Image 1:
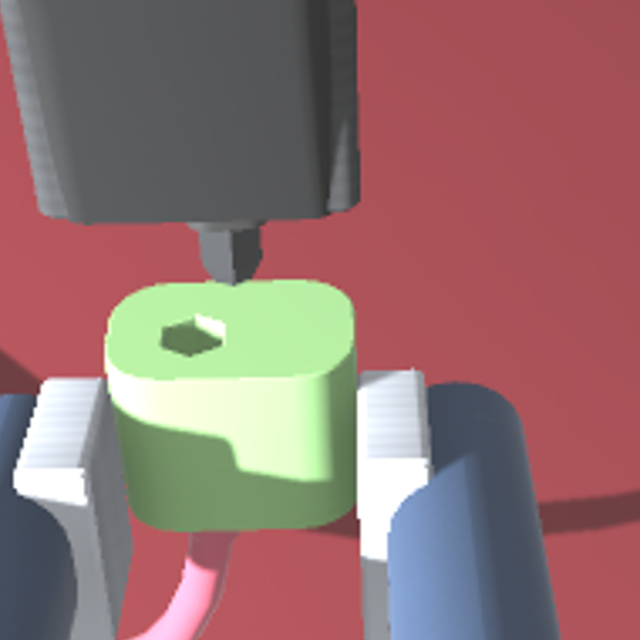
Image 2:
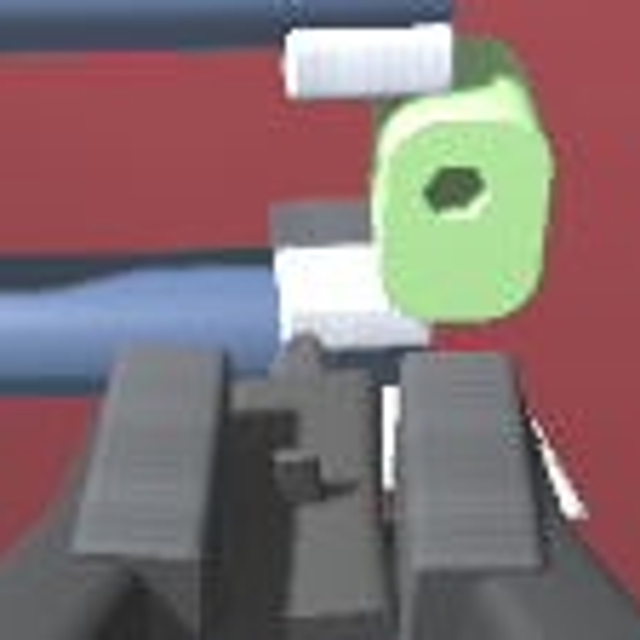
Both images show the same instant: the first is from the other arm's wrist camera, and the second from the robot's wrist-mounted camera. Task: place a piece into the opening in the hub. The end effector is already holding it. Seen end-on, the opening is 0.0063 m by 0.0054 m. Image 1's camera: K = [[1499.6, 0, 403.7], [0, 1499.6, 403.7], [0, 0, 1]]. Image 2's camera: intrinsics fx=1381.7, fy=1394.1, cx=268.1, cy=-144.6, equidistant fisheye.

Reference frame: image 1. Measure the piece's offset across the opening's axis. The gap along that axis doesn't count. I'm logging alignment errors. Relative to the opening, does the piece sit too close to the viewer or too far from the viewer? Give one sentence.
It sits too close to the viewer.

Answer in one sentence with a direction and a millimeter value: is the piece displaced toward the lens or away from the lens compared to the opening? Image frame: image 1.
It is displaced 15.0 mm toward the lens.

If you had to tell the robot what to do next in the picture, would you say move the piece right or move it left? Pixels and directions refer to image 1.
I'd say move it left.

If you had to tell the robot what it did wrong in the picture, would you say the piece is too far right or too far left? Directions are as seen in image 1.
I'd say it's too far right.
